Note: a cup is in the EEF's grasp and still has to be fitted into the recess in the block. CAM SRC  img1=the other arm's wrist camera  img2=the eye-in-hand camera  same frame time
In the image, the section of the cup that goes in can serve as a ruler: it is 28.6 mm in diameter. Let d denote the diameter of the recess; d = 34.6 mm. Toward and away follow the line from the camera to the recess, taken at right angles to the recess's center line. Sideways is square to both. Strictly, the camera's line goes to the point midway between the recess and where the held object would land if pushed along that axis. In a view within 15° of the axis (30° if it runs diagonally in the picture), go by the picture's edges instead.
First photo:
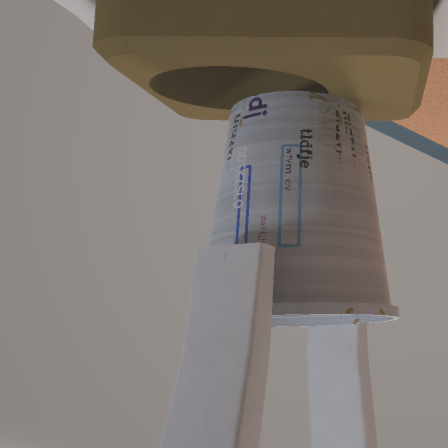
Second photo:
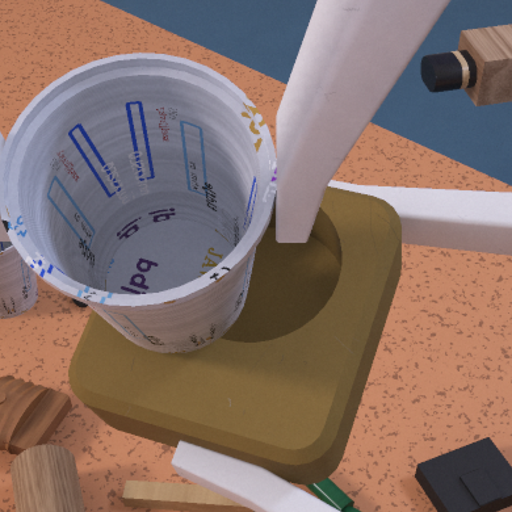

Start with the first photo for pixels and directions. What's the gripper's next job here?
Swing the cup's tail end 8 degrees farther from the camera, pivoting on its tip. Shift the cup 11.7 mm left and 11.2 mm closer to the camera. Then push it straight in.
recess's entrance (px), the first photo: [241, 91]
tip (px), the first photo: [297, 116]
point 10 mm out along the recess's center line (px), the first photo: [239, 141]
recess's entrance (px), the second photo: [254, 261]
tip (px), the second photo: [174, 283]
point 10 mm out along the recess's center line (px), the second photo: [245, 236]
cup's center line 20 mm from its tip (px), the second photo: [160, 240]
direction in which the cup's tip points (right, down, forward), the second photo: [0.01, 0.27, 0.96]
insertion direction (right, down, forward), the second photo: [0.14, 0.33, 0.93]
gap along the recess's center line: 2.1 mm
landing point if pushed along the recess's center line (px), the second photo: [177, 288]
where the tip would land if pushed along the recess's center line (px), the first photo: [297, 106]

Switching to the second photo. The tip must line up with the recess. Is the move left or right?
right

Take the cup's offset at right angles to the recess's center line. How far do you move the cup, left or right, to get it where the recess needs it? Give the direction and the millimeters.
16.1 mm right
